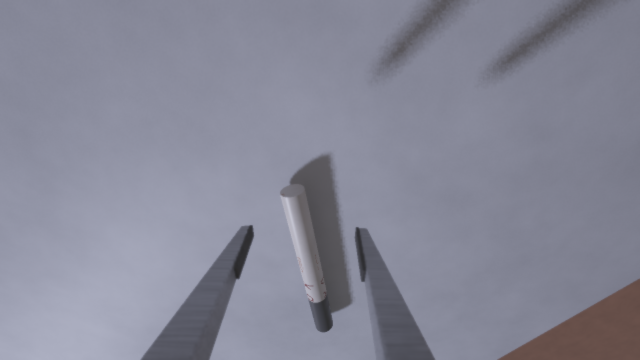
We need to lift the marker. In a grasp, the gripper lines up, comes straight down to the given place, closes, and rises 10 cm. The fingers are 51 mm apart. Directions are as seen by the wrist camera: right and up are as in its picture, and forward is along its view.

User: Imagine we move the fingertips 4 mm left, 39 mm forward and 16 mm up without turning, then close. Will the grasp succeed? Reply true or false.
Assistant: true
